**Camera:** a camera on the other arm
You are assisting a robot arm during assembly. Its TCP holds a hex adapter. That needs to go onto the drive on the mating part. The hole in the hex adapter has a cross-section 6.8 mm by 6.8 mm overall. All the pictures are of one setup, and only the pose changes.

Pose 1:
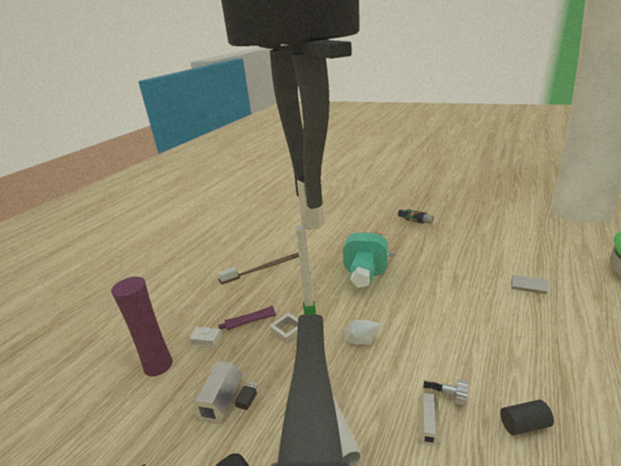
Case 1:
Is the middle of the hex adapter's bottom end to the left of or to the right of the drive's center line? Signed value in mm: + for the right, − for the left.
8.9
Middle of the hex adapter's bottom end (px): x=313, y=225
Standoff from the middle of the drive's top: 0.2 mm

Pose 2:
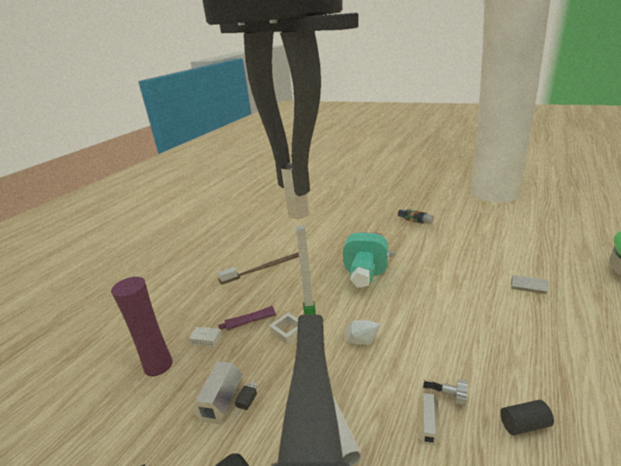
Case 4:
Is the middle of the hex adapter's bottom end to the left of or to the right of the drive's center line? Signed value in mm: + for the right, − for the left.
0.0
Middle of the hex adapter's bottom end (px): x=299, y=214
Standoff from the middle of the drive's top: 10.8 mm

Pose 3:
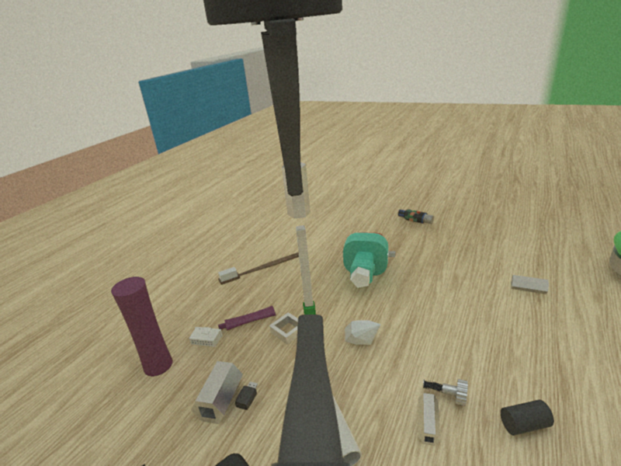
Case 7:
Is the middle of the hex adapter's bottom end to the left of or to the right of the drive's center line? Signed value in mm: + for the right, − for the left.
0.0
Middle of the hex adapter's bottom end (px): x=299, y=213
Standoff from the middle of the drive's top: 10.5 mm

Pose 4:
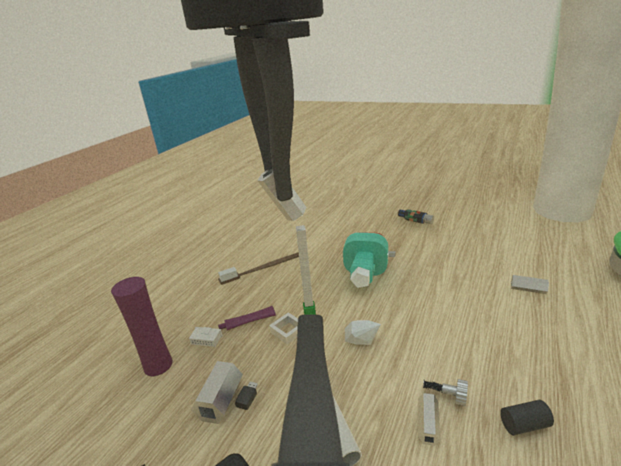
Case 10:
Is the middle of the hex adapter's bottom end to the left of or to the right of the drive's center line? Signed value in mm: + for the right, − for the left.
-1.4
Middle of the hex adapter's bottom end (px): x=296, y=214
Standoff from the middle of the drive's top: 12.1 mm
